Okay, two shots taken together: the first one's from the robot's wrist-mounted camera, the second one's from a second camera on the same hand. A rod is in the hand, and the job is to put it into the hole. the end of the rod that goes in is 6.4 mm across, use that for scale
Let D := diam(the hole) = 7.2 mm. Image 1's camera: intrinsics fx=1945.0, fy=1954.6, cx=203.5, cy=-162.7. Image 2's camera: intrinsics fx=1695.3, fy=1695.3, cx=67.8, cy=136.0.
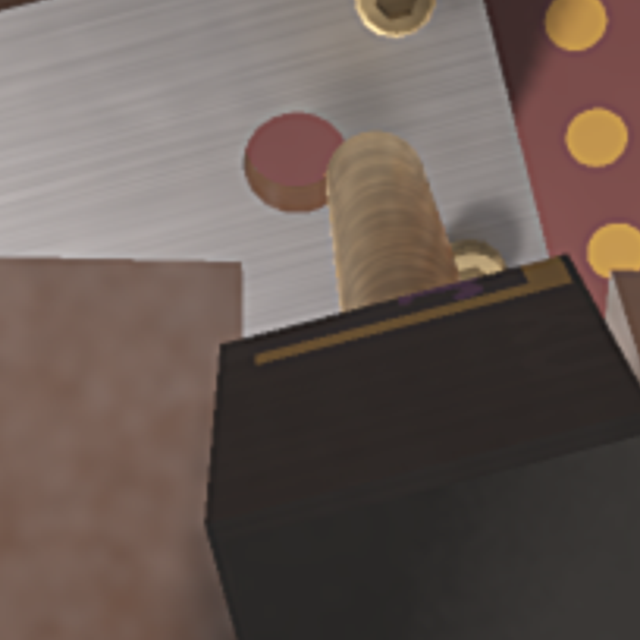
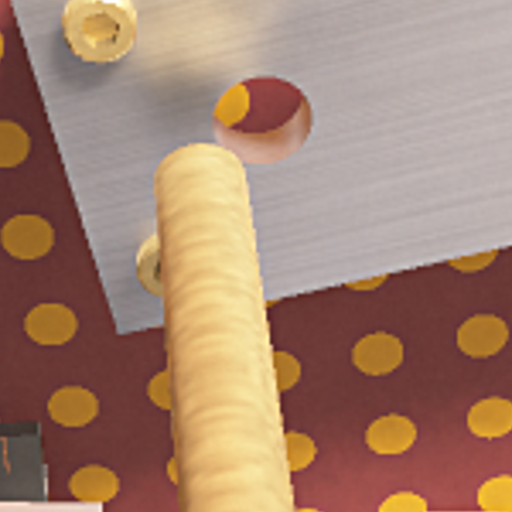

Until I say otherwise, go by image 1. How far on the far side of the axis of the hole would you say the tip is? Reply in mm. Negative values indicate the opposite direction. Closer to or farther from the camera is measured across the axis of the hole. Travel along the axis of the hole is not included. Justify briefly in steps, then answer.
Image 1: tip at x=375, y=180, hole at x=296, y=163
Image 2: tip at x=199, y=180, hole at x=262, y=121
Let g be the gap along the axis, d the offset away from image 1's camera, and s the offset to the right in image 1
s ≈ 5.0 mm
In image 1 it looks 1.3 mm out along the axis: 0.37 g + 0.93 d - 0.05 s = 1.3
In image 2 it looks 3.1 mm out along the axis: 0.48 g - 0.87 d - 0.1 s = 3.1
Solving: g = 6.1 mm, d = -0.8 mm
So: -0.8

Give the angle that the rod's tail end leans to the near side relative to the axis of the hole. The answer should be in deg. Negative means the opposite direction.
9
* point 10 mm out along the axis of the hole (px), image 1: x=300, y=223
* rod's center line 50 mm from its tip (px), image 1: x=444, y=490
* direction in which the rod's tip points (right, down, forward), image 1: [0.04, -0.06, 1.00]
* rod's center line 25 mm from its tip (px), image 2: x=230, y=452
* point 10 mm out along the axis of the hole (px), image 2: x=276, y=191
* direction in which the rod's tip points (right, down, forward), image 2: [-0.01, -0.60, 0.80]
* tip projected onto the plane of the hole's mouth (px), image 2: x=194, y=137
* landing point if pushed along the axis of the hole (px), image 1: x=369, y=144
